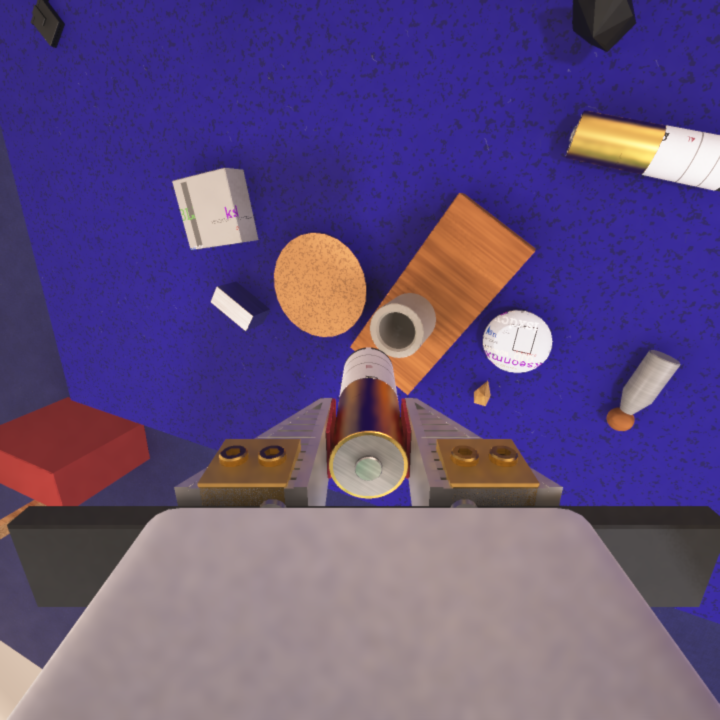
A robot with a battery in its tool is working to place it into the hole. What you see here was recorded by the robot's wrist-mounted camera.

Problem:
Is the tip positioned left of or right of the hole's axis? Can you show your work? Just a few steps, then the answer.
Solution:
Tip at (368, 370), hole at (396, 331)
Gap along the axis ≈ 62.7 mm
Pushed straight in, it lands at (410, 329)
Its miss has a component of 14.0 px right
Scale that way ≈ 1.69 px/mm
Offset = 14.0 / 1.69 = 8.3 mm
Answer: right

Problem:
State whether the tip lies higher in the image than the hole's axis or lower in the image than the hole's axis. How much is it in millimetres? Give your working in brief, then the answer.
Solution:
Tip at (368, 370), hole at (396, 331)
Gap along the axis ≈ 62.7 mm
Pushed straight in, it lands at (410, 329)
Its miss has a component of 3.4 px up in the image
Scale that way ≈ 1.68 px/mm
Offset = 3.4 / 1.68 = 2.0 mm
Answer: 2.0 mm higher

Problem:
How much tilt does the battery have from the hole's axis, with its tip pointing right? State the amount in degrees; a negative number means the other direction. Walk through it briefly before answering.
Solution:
Tip at (368, 370)
50 mm back along its center line: (368, 428)
If it were straight, that would be at (310, 426)
The difference has a component of 54.6 px right
At about 2.92 px/mm, that's 54.6 / 2.92 = 18.7 mm
Its back end leans asin(18.7 / 50) = 22° that way, so its tip points left
Answer: -22
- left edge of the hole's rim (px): (378, 329)
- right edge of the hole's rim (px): (414, 333)
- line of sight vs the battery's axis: 21°
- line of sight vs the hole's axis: 25°
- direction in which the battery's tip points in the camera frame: [0.00, -0.34, 0.94]
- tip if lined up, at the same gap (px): (351, 371)
